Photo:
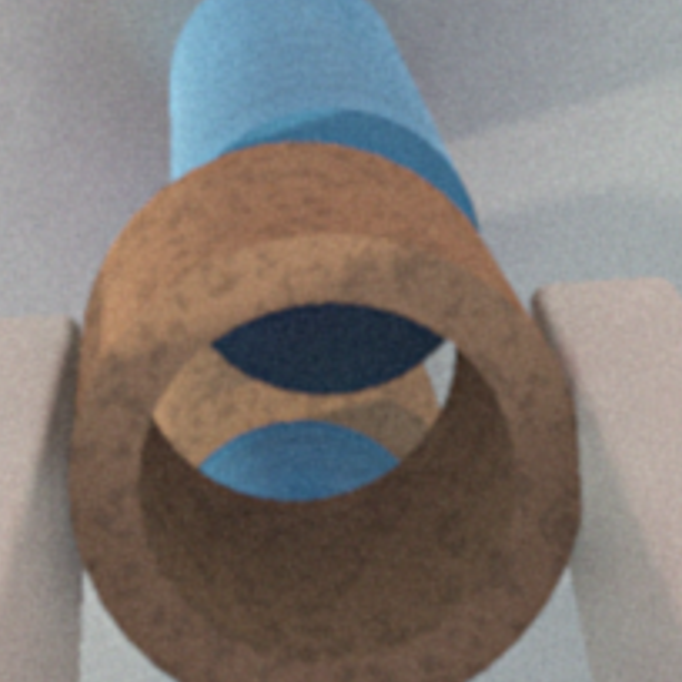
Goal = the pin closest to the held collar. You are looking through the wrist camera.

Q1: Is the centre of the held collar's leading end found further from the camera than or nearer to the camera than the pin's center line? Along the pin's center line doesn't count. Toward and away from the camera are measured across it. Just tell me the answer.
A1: Further

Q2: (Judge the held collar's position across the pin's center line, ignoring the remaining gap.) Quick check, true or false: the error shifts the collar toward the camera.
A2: False

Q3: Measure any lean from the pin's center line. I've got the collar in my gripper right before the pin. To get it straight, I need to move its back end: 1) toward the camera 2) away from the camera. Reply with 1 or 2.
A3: 2

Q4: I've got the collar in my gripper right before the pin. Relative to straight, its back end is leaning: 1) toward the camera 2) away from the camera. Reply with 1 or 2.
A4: 1
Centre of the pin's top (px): (327, 254)
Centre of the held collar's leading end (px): (297, 350)
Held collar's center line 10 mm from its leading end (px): (317, 438)
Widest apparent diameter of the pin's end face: 306 px
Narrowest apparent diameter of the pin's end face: 285 px
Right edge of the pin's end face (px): (478, 224)
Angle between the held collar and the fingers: 17°
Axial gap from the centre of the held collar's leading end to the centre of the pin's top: 0.1 cm
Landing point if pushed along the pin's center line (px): (295, 342)
